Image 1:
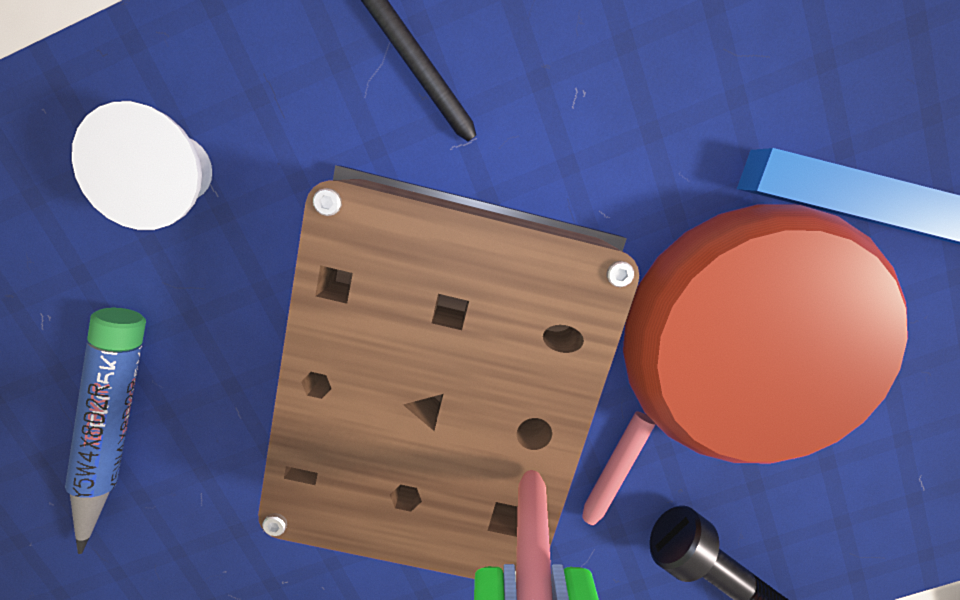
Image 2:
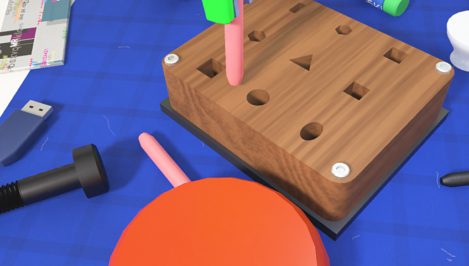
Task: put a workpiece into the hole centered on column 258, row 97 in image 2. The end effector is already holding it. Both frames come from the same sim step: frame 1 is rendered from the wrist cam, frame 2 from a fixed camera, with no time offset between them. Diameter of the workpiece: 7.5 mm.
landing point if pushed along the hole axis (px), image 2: [235, 87]
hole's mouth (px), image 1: [534, 434]
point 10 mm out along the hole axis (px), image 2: [257, 80]
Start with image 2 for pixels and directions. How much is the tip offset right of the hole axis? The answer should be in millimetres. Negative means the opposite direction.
-9.7
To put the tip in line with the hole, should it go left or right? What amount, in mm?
9.7 mm right
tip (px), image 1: [531, 478]
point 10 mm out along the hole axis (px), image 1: [538, 453]
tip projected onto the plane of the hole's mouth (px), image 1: [530, 471]
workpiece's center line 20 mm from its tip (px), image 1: [532, 527]
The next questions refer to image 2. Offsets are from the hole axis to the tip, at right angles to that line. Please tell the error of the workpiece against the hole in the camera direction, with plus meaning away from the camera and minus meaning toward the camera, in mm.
+6.8 mm
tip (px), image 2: [234, 82]
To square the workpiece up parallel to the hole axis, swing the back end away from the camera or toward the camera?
toward
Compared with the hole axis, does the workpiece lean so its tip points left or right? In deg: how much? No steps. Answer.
2 deg left
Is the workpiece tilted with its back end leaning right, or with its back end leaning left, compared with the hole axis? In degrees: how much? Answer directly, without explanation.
2 deg right
